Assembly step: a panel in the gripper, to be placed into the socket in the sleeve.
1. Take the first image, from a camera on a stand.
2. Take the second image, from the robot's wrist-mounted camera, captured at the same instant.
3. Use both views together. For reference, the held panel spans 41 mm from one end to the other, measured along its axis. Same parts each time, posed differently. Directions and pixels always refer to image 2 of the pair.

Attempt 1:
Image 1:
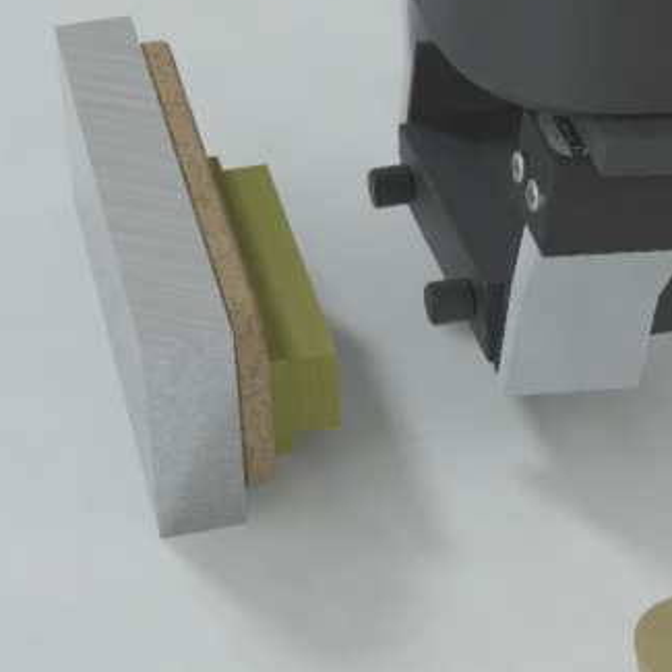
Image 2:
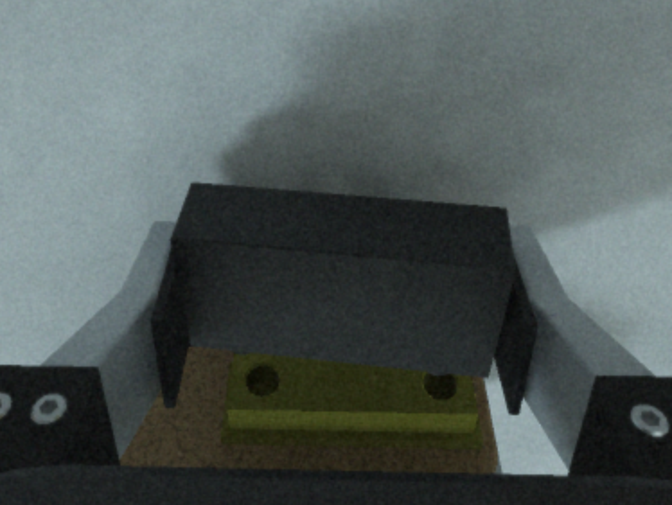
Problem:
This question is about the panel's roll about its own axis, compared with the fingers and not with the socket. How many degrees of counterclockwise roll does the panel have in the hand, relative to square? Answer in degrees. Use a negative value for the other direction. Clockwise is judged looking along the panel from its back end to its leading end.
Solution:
-5.7
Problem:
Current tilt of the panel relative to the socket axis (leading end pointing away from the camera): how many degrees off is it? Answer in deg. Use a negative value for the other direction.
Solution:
0.0
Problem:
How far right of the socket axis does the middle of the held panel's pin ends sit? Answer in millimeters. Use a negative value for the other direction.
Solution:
-3.1
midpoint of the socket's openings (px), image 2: (351, 381)

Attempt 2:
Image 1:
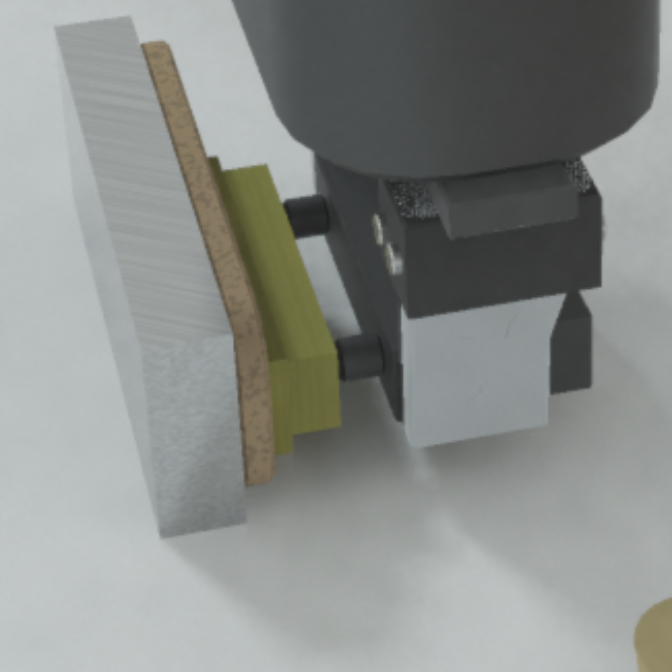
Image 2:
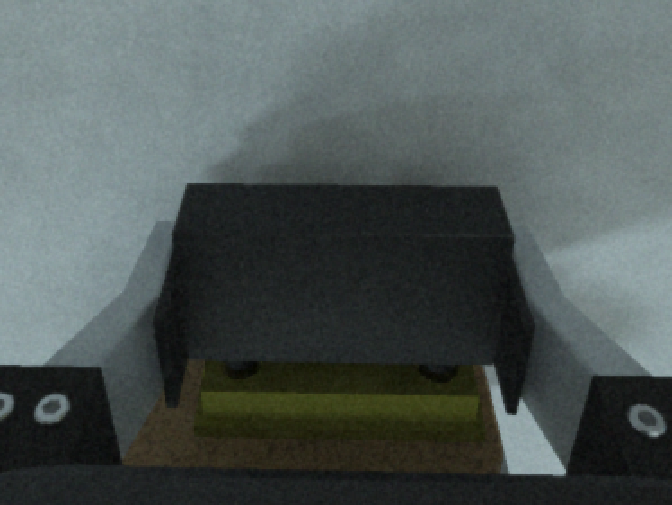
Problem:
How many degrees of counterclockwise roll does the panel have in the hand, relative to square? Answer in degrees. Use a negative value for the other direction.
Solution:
0.0
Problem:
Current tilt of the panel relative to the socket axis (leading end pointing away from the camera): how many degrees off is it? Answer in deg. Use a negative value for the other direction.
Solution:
0.0
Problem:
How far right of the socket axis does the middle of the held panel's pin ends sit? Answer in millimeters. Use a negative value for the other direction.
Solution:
0.0
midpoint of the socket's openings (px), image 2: (338, 363)

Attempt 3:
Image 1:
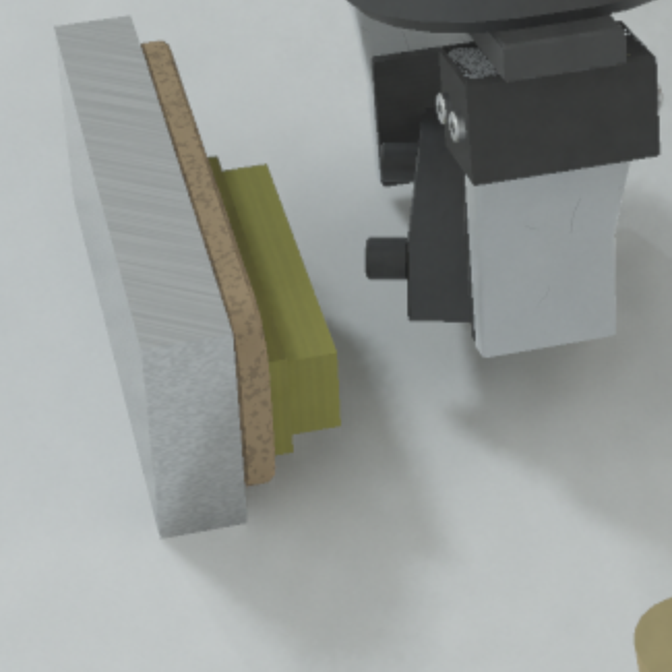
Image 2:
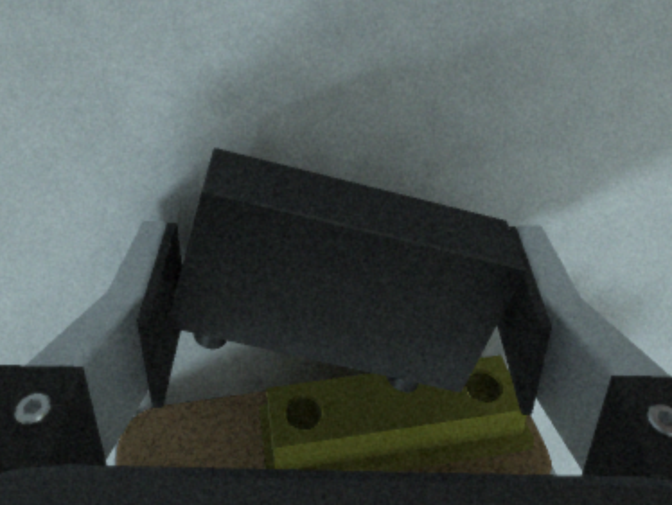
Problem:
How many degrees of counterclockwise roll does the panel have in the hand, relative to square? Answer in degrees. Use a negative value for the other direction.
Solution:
0.5
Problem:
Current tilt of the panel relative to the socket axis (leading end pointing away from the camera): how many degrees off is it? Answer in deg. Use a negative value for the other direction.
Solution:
-4.2
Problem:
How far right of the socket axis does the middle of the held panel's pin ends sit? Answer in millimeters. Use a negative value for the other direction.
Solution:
-19.5
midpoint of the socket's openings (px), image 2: (395, 398)

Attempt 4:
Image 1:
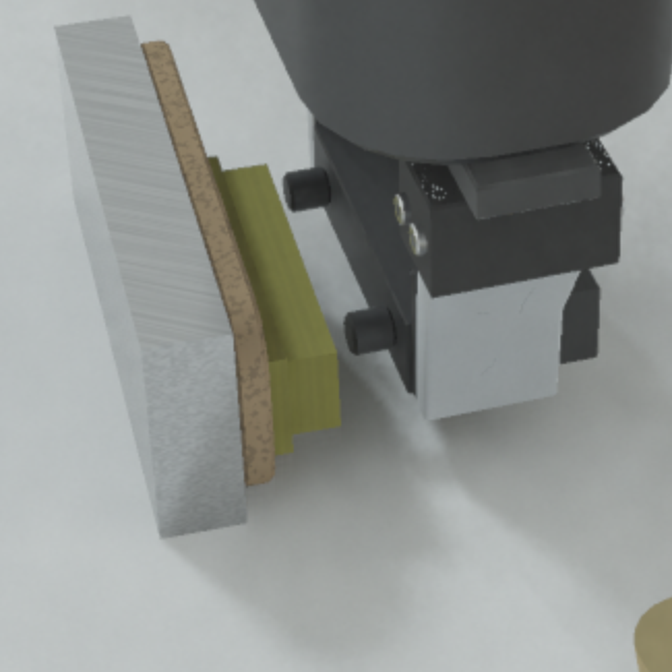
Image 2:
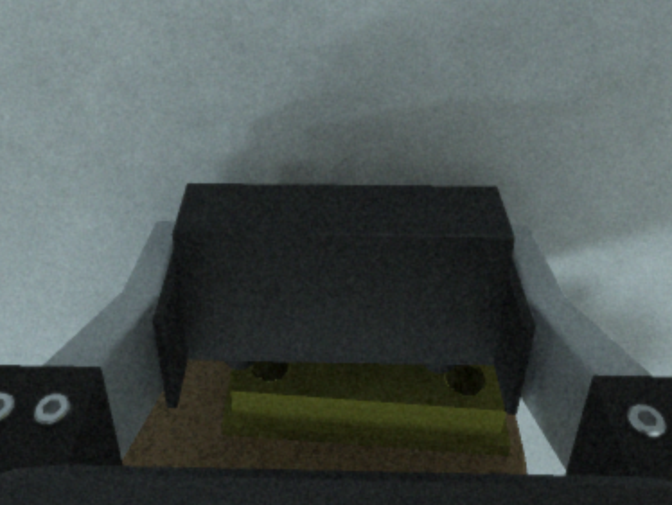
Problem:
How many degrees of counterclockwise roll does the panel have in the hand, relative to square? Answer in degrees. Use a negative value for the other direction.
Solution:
0.0
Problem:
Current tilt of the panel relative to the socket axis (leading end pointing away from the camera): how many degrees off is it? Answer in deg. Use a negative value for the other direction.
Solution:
-0.3
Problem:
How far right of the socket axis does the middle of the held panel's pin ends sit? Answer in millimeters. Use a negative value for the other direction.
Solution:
-6.3
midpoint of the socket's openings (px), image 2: (367, 370)

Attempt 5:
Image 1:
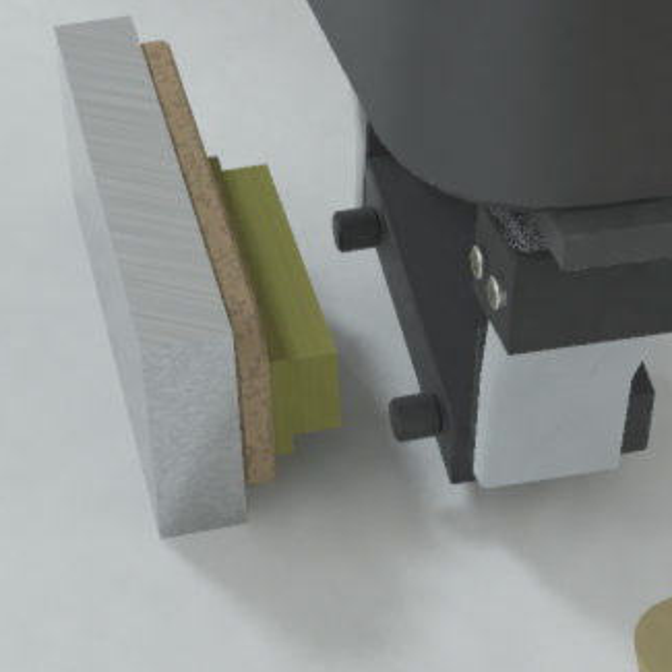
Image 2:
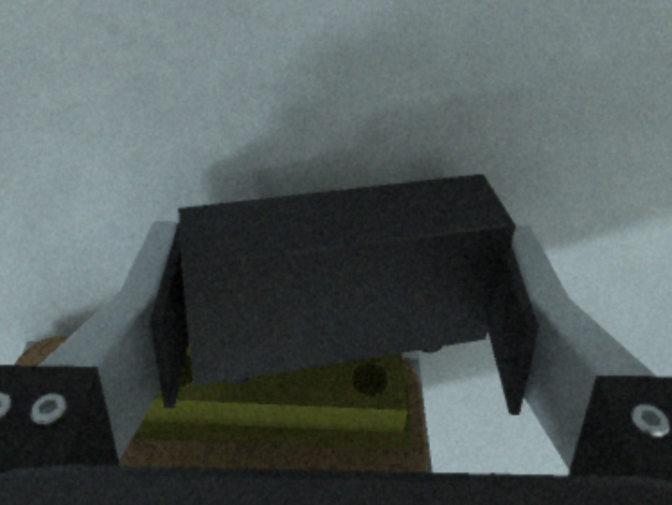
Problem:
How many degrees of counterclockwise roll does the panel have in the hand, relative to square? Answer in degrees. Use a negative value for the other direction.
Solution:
12.9
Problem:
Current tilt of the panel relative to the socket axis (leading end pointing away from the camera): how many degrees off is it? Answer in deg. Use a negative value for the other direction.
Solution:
-0.1
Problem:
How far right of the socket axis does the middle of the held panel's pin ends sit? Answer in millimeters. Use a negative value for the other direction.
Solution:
12.7
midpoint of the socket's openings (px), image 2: (275, 373)

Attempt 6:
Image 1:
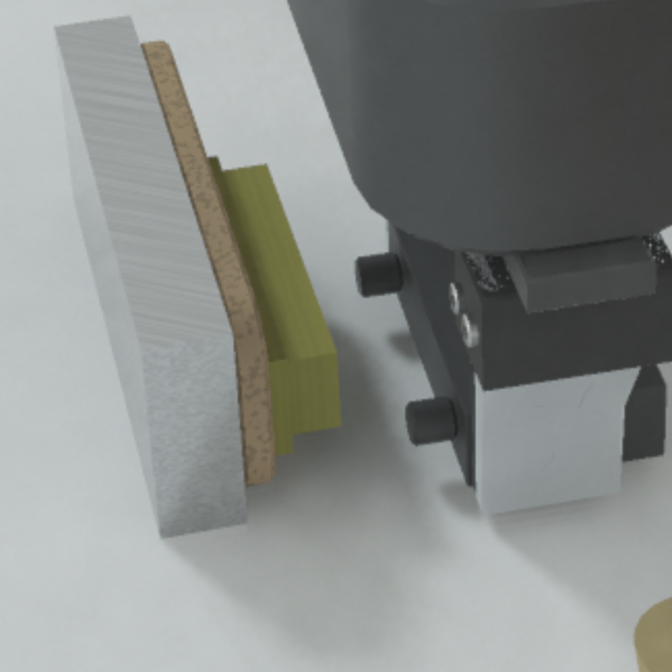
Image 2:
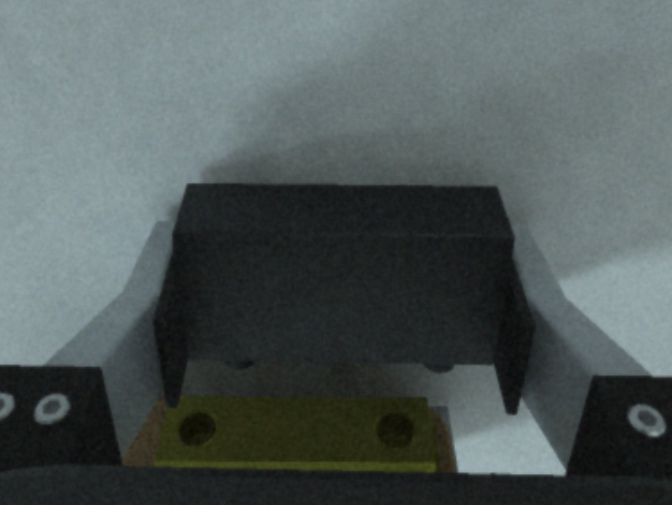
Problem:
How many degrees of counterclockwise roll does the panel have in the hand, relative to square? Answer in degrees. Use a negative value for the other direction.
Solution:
0.0
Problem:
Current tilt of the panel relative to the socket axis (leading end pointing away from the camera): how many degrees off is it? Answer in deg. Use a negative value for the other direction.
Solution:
0.0
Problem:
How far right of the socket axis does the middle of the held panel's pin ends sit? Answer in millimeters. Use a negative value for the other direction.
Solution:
9.8
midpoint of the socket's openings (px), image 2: (295, 427)
